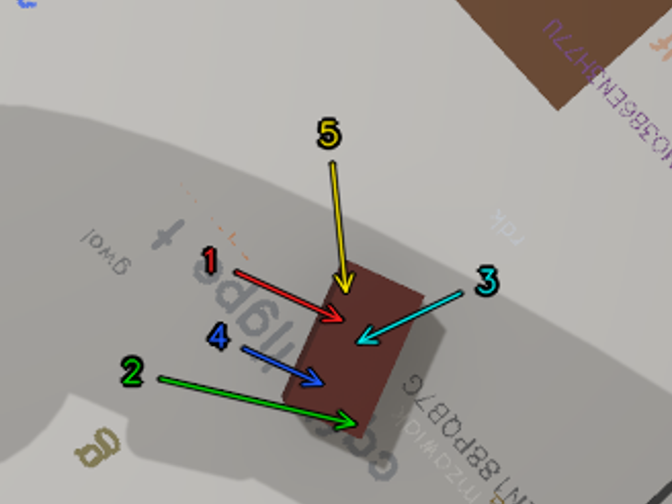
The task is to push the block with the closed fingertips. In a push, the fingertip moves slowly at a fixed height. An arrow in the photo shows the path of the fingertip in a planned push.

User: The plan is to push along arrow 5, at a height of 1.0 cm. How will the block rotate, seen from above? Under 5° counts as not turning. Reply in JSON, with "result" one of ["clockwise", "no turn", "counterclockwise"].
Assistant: {"result": "no turn"}
